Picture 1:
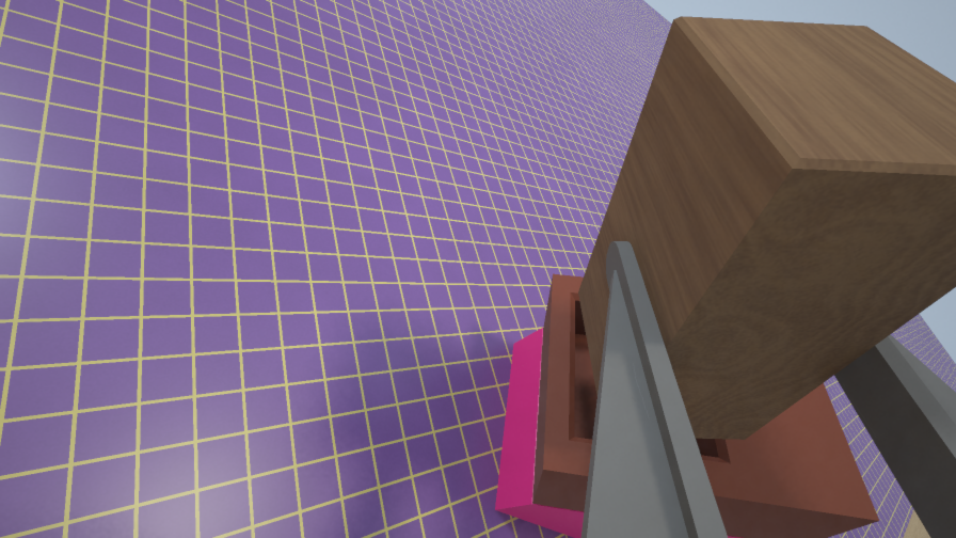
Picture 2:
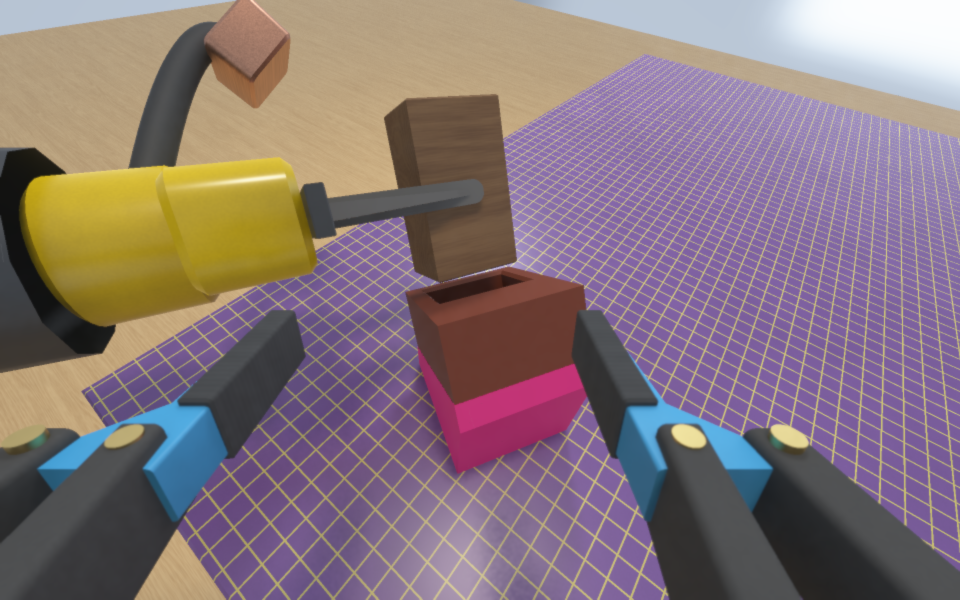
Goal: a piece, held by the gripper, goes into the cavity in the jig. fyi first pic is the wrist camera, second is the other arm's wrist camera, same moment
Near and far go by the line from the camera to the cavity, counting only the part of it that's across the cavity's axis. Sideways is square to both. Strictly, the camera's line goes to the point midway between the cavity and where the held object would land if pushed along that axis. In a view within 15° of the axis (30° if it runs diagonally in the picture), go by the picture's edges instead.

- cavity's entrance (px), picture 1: x=638, y=365
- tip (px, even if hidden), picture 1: x=650, y=358
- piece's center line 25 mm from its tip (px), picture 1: x=683, y=309
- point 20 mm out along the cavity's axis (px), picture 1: x=657, y=331
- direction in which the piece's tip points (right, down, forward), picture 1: [-0.04, 0.66, 0.75]
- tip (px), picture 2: x=464, y=267
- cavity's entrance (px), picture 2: x=474, y=285
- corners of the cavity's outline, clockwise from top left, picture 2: x=425, y=289, x=500, y=271, x=529, y=279, x=441, y=302
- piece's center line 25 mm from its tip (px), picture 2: x=457, y=224
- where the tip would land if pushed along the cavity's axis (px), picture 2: x=468, y=286
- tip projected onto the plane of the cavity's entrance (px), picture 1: x=640, y=376
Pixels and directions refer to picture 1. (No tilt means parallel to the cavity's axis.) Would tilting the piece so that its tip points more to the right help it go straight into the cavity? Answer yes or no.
yes
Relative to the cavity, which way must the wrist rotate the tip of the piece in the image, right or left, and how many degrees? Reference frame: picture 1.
Right, 3 degrees
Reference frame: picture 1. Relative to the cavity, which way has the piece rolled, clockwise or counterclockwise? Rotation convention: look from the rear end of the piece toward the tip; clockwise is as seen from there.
counterclockwise
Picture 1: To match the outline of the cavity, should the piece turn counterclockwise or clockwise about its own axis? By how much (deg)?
clockwise, 8 degrees
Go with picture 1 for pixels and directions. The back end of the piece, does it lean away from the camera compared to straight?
Yes
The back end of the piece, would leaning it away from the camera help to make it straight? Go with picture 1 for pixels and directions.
No
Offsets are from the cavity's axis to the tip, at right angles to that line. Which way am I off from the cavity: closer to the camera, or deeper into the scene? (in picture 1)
Closer to the camera.
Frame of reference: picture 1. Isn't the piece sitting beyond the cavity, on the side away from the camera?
No
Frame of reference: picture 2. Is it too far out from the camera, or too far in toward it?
Too far in toward the camera, 1.3 mm.
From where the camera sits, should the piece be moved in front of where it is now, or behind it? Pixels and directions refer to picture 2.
behind
